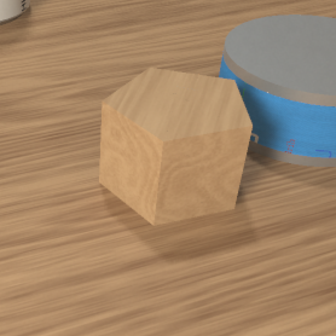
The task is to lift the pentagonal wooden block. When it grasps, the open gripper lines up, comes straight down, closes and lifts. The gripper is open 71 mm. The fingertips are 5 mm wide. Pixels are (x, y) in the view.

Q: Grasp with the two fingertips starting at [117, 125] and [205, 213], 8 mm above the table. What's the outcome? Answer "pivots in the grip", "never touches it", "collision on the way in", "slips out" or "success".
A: success
